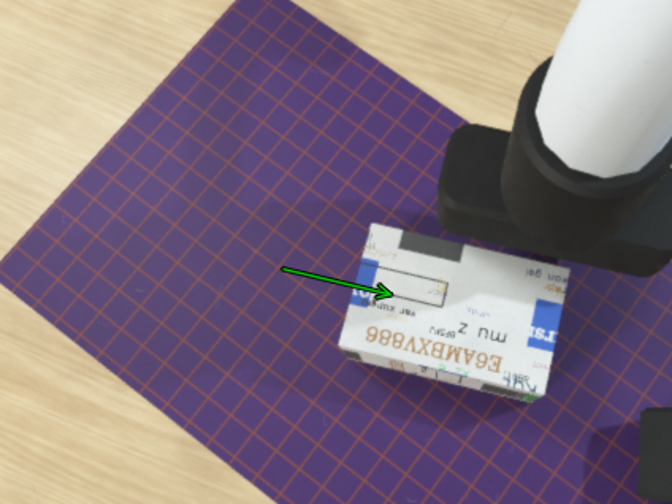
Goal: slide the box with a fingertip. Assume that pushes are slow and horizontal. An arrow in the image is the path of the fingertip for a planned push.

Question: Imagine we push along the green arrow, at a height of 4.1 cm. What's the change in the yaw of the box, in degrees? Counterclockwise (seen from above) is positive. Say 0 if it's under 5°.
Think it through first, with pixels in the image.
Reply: The push goes from (283, 269) to (390, 294).
In the image, it goes mostly right.
The center of mass is at (454, 315). Projected to the push's height, it's at (455, 309).
The push's line passes through the center of mass.
Pushing right, through the center of mass, slides it with almost no turn.
Answer: 0
